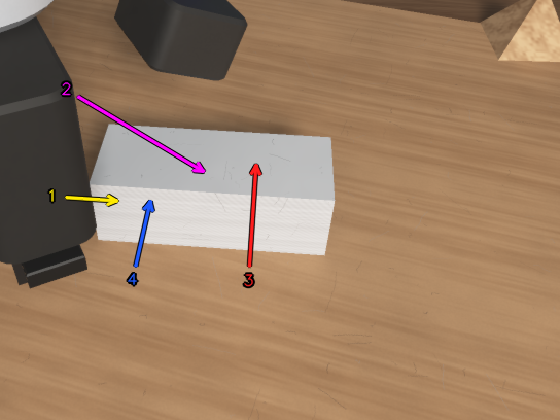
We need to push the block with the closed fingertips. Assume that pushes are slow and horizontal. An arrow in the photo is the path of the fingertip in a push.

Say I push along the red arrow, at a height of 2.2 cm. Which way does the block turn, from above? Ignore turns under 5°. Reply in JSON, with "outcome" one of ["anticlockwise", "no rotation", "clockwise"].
{"outcome": "anticlockwise"}
